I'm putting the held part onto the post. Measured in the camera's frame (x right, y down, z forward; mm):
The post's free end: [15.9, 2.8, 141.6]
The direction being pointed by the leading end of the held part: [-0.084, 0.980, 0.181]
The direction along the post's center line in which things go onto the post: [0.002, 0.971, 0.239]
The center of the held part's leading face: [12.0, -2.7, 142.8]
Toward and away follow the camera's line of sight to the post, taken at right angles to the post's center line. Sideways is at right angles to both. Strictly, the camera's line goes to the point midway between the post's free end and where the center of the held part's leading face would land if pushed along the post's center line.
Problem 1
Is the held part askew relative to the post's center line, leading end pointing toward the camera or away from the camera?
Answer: Toward
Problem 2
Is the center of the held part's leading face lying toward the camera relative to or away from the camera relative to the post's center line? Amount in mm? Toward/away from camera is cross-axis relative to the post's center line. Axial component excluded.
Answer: Away, 2.1 mm
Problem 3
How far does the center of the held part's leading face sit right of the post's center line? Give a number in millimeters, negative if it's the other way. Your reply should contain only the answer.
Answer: -4.1
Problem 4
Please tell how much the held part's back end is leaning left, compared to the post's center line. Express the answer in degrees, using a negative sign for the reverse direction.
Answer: -5
